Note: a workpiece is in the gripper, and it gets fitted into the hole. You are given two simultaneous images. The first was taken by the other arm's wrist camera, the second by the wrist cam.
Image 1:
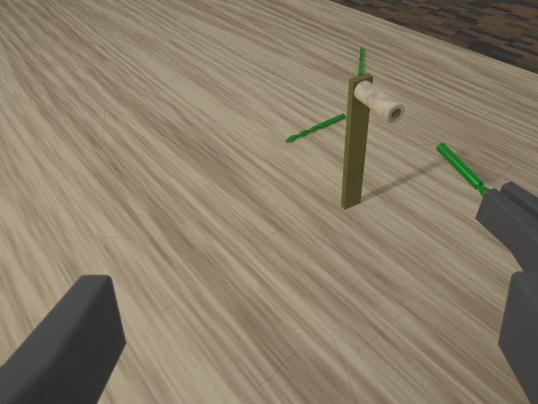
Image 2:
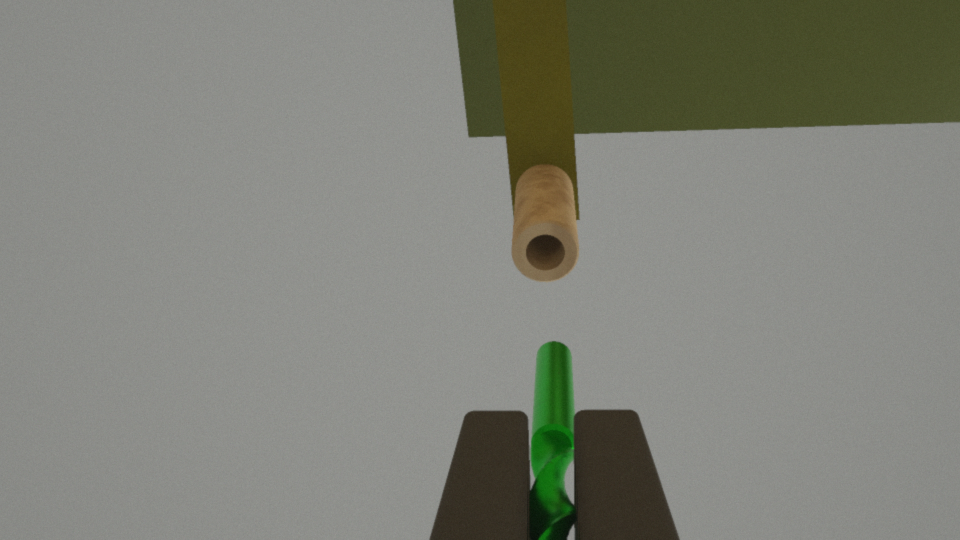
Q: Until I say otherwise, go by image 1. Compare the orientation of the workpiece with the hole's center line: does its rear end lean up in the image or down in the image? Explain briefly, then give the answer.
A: Leading end at (439, 145)
30 mm back along its center line: (479, 186)
If it were straight, that would be at (483, 177)
The difference has a component of 9.2 px down in the image
At about 2.19 px/mm, that's 9.2 / 2.19 = 4.2 mm
Its rear end leans asin(4.2 / 30) = 8° that way, so its leading end points up in the image
Answer: Down

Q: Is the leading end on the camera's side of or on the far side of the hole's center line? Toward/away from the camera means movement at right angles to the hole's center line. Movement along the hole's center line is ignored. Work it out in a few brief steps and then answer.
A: Image 1: leading end at (439, 145), hole at (396, 114)
Image 2: leading end at (554, 356), hole at (545, 252)
Let g be the gap along the axis, d the offset away from image 1's camera, and s the offset downward in image 1
s ≈ 0.2 mm
In image 1 it looks 27.5 mm out along the axis: 0.77 g + 0.64 d = 27.5
In image 2 it looks 15.1 mm out along the axis: 0.4 g - 0.57 d - 0.72 s = 15.1
Solving: g = 36.6 mm, d = -1.1 mm
Answer: Camera's side

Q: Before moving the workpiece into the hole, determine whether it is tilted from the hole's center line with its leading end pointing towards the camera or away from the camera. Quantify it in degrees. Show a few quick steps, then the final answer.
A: Leading end at (439, 145)
30 mm back along its center line: (479, 186)
If it were straight, that would be at (483, 177)
The difference has a component of 4.0 px away from the camera
At about 1.02 px/mm, that's 4.0 / 1.02 = 3.9 mm
Its rear end leans asin(3.9 / 30) = 7° that way, so its leading end points towards the camera
Answer: Towards, 7 degrees
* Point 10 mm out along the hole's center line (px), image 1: (407, 122)
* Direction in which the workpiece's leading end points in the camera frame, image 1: [-0.45, -0.71, 0.55]
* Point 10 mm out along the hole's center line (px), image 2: (545, 275)
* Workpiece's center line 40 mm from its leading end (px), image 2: (553, 488)
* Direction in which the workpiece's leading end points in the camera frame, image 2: [0.08, -0.24, 0.97]
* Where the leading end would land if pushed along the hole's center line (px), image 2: (551, 255)
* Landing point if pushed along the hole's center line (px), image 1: (394, 113)
